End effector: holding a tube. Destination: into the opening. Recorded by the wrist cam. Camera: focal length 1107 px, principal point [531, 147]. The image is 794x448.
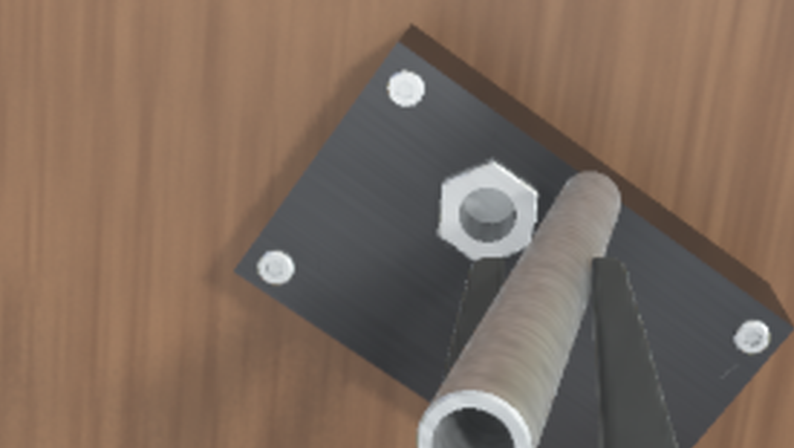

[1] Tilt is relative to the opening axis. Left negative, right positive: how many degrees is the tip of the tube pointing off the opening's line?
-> 9.1°
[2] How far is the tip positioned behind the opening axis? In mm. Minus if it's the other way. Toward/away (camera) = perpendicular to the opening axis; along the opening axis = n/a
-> -6
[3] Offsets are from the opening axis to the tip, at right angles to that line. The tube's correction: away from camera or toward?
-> Away from the camera.
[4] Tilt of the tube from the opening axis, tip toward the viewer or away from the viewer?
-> Away
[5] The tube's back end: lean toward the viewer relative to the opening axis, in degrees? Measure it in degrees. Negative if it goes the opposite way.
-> 3.8
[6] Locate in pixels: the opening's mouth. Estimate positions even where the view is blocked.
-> [487, 215]
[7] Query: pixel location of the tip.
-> [590, 201]
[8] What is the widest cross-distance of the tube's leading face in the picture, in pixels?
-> 61 px
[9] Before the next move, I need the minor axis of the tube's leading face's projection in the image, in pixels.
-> 58 px
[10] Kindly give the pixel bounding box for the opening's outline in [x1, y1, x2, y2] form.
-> [458, 187, 516, 242]
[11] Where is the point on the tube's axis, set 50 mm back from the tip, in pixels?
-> [541, 303]
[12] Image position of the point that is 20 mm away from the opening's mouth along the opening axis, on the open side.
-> [482, 255]
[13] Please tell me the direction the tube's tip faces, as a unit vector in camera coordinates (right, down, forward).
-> [0.16, -0.18, 0.97]
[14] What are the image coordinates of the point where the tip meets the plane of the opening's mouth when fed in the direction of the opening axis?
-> [586, 177]
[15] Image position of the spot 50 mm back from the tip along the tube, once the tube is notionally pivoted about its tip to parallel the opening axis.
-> [614, 332]
